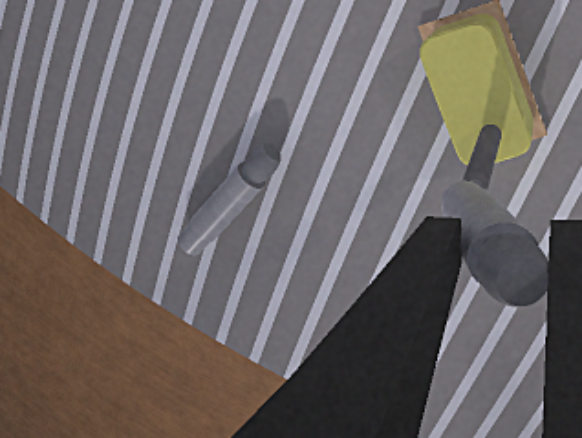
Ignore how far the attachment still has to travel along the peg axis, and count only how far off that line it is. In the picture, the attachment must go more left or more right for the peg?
More right
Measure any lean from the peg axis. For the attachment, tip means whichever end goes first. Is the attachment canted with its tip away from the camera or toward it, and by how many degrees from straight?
Tip away from the camera, 17°
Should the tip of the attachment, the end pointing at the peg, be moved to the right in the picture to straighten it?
Yes
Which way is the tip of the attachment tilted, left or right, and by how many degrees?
Left, 11 degrees
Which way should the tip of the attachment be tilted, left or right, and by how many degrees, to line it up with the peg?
Right, 11 degrees
